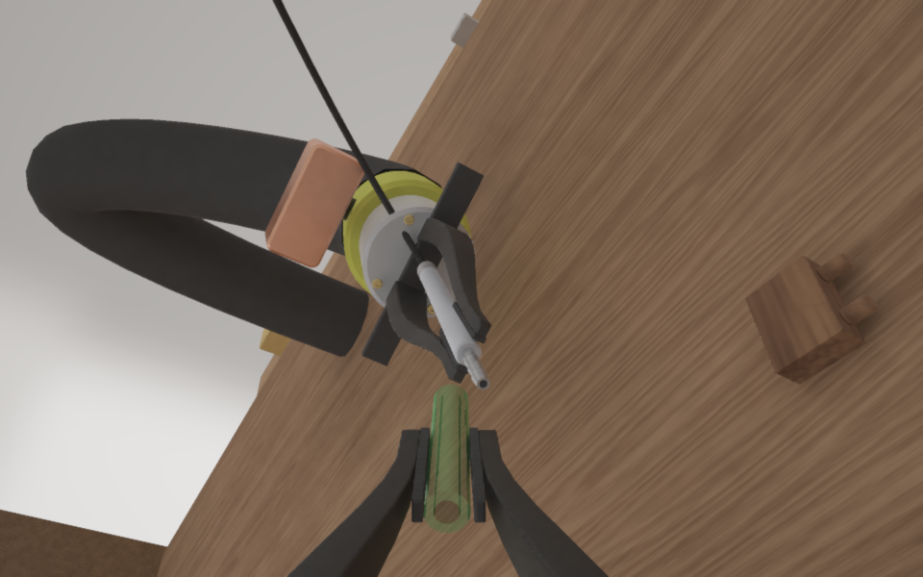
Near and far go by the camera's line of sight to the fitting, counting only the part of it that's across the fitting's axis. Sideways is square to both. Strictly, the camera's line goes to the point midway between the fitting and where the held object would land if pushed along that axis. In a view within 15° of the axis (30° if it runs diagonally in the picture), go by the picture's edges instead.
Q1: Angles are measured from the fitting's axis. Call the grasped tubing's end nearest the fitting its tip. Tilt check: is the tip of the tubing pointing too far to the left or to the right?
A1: right

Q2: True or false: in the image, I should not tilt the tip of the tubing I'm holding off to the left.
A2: False

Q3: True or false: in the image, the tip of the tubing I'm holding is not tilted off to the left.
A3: True

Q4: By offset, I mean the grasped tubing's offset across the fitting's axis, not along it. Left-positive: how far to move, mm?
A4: -9.4 mm
